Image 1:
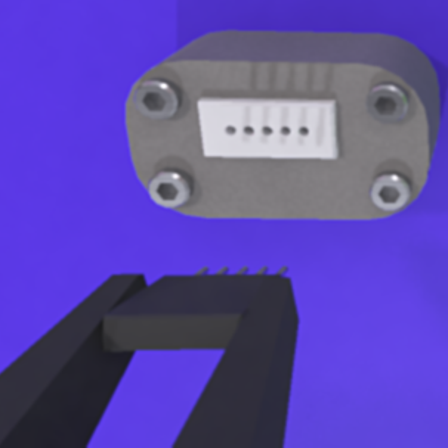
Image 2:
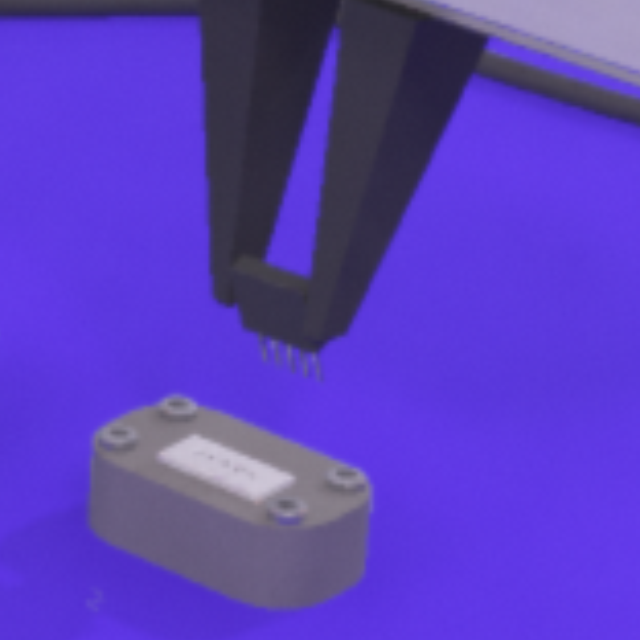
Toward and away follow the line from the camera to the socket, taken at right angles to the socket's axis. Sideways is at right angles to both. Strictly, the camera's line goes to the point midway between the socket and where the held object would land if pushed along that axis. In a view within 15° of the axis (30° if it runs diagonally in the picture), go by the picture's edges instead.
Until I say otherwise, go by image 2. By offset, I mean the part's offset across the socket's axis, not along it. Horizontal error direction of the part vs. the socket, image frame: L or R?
R

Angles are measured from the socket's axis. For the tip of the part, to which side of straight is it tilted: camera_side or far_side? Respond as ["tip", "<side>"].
["tip", "far_side"]

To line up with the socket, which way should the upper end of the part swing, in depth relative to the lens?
Away from the lens

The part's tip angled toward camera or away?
away

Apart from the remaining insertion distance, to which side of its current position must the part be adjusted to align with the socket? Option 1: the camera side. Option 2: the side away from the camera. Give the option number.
1

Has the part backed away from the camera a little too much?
Yes

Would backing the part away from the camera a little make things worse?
Yes

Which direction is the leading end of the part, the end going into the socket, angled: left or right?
right

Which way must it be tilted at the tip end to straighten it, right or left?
left

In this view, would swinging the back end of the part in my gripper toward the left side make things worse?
Yes
